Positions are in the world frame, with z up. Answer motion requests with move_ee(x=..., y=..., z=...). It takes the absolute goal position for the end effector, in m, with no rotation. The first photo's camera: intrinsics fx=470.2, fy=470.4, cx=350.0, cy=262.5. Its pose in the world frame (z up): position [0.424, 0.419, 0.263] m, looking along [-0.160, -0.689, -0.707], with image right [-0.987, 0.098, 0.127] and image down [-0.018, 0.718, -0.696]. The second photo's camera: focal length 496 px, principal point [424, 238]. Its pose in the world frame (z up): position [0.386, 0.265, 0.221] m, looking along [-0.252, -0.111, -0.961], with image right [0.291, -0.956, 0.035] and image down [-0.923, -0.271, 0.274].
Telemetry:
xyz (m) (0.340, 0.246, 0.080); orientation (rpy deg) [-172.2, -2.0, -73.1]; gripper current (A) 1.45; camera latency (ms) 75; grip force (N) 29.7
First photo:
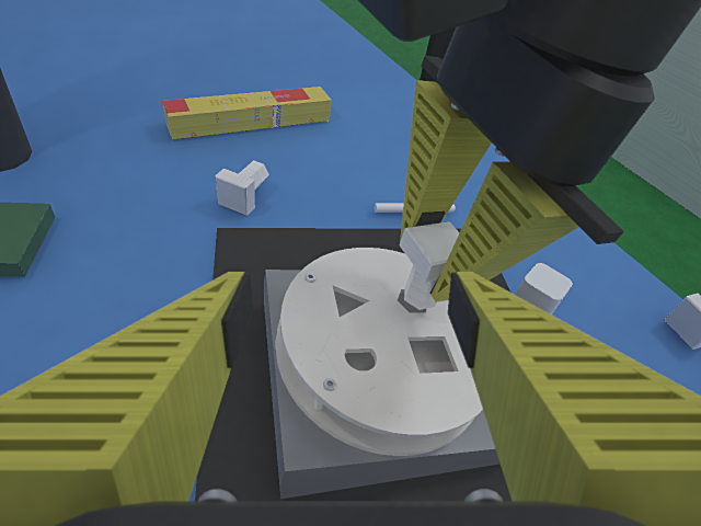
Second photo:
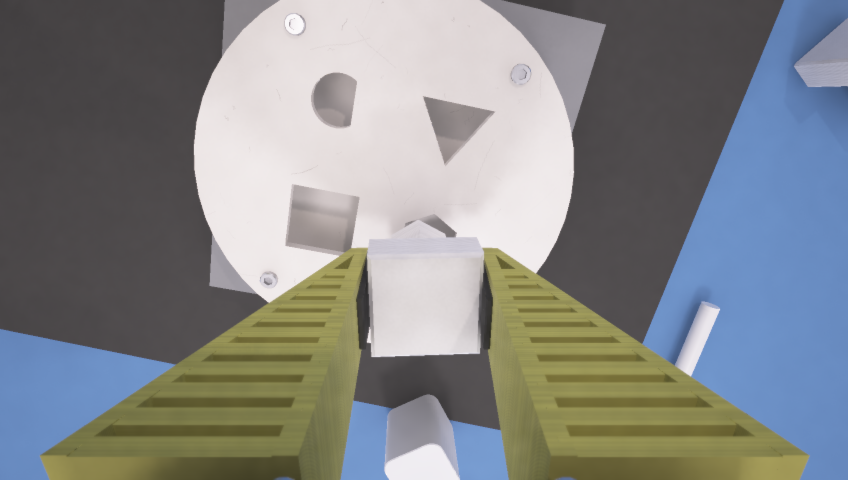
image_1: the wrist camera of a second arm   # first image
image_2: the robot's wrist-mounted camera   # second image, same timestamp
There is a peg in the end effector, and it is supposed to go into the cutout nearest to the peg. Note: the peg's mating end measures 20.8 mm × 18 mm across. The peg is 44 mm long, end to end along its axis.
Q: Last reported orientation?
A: [-172.2, -2.0, -73.1]

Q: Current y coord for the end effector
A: 0.246 m
